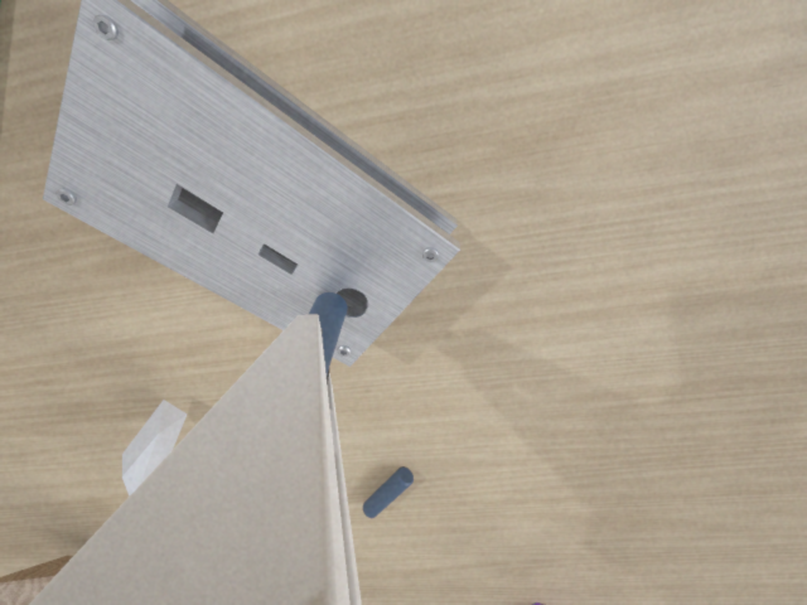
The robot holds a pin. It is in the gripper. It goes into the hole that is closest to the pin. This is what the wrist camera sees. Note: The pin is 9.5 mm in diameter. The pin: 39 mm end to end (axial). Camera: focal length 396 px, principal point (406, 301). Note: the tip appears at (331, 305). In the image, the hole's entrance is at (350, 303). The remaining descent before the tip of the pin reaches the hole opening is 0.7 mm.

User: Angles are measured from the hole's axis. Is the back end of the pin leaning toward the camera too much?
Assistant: Yes
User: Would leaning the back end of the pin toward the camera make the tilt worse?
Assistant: Yes
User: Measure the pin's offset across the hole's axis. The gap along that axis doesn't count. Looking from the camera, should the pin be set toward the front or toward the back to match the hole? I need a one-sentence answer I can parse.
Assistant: It should be set toward the front.
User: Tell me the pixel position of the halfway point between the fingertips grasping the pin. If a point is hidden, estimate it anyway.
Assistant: (316, 350)
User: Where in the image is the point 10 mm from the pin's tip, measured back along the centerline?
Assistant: (324, 323)
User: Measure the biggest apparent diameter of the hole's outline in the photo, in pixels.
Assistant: 35 px
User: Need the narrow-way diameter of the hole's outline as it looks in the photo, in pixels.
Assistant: 27 px
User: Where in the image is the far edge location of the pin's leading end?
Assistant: (327, 316)
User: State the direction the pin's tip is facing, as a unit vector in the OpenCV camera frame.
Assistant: [0.02, -0.47, 0.88]
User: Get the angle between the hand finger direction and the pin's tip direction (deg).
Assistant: 8 deg
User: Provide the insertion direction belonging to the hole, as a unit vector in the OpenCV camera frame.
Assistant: [0.05, -0.57, 0.82]
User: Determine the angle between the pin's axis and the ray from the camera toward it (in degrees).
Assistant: 31 deg
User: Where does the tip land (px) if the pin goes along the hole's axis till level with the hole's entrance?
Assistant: (331, 304)
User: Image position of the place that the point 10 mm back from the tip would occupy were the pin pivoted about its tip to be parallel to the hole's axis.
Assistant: (323, 327)
